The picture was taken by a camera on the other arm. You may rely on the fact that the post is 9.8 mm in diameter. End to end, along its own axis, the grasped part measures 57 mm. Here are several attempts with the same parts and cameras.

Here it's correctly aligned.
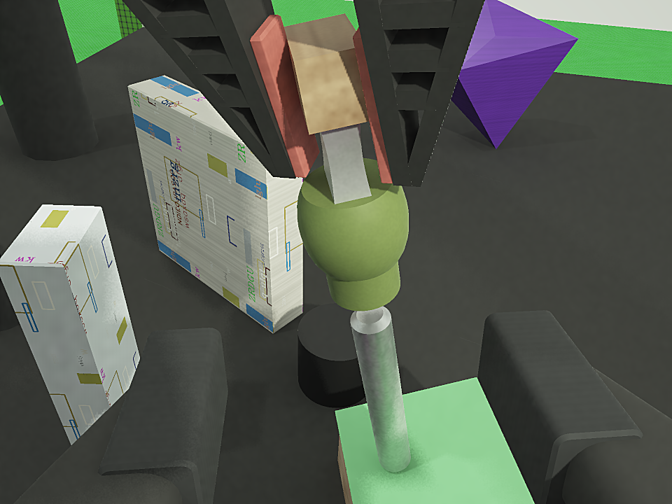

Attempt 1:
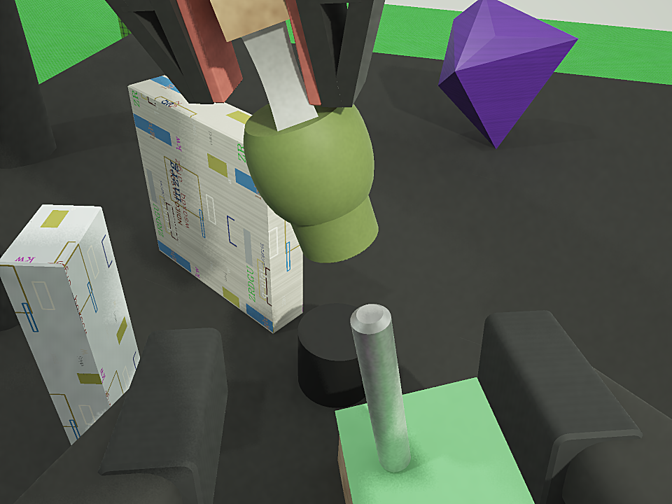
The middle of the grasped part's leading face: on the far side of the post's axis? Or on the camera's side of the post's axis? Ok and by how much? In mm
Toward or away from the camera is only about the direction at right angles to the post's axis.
4.1 mm to the camera's side
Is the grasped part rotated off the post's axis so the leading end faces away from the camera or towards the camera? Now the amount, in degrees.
3.9 deg towards
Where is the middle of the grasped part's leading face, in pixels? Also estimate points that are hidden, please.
(340, 238)
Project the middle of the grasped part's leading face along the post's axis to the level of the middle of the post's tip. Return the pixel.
(357, 328)

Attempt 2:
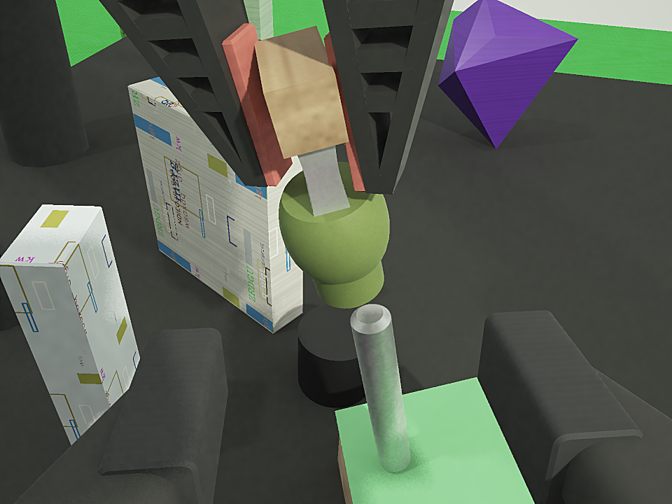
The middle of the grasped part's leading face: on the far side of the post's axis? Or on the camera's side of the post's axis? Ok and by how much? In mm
3.7 mm to the far side
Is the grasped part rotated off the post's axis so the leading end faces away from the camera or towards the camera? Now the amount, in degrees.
6.9 deg away
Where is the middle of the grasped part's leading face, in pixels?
(349, 281)
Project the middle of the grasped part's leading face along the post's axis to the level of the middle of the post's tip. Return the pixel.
(354, 305)

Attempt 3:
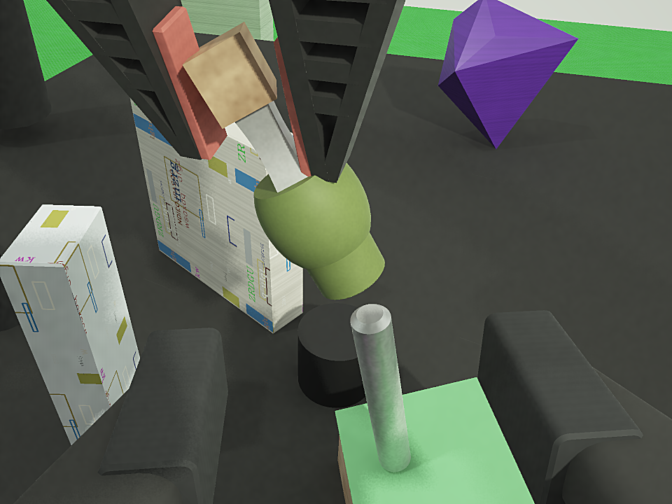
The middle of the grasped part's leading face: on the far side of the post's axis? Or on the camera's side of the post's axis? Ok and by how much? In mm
1.5 mm to the far side
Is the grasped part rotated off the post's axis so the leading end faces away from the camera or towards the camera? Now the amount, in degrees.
9.8 deg towards
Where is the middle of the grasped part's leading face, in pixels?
(352, 276)
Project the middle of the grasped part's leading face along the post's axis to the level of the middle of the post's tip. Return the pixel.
(359, 311)

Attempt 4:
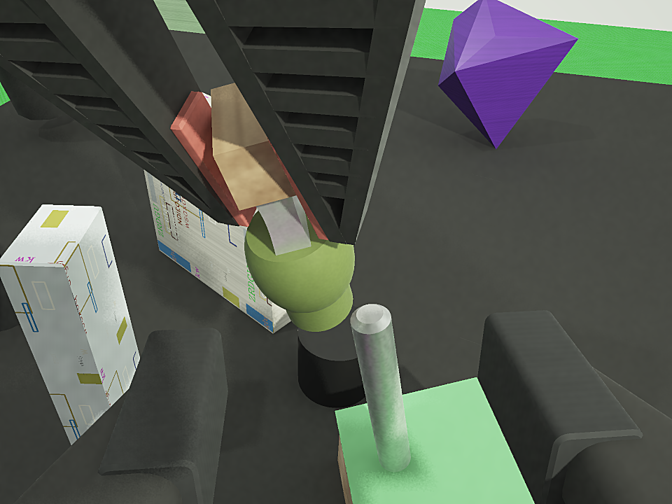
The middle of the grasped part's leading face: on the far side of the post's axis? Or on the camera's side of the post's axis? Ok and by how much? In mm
4.0 mm to the far side
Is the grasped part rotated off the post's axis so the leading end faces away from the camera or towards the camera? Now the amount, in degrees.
11.2 deg away
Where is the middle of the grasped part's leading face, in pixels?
(319, 303)
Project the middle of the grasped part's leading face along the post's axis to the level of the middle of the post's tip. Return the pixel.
(322, 311)

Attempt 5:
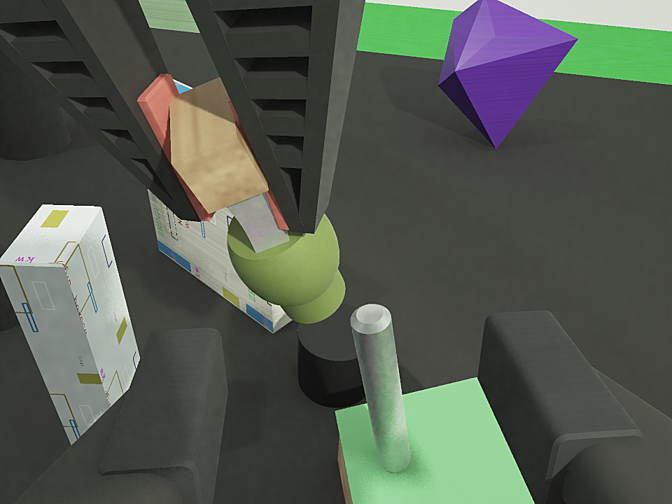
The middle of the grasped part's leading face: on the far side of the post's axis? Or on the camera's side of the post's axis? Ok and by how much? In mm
6.5 mm to the far side
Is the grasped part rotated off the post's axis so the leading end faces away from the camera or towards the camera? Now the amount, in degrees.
12.0 deg away
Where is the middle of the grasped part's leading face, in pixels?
(313, 294)
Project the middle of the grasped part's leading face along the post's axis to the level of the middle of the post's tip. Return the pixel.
(316, 305)
